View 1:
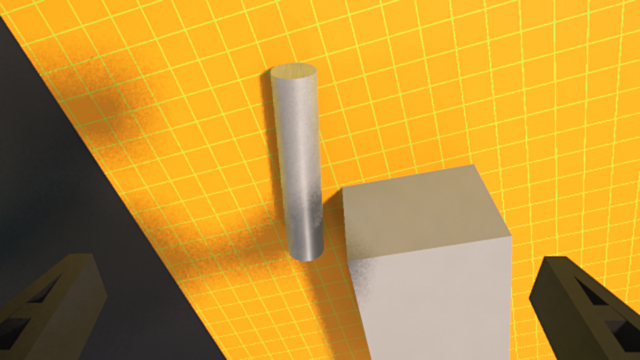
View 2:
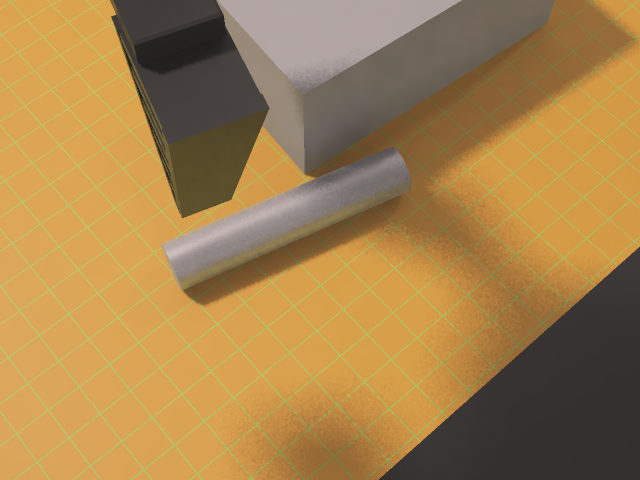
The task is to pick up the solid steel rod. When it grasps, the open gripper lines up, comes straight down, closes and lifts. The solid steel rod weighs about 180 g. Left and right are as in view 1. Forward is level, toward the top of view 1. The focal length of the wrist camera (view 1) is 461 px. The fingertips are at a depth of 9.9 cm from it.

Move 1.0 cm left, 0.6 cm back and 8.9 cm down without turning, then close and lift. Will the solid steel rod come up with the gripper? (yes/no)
no
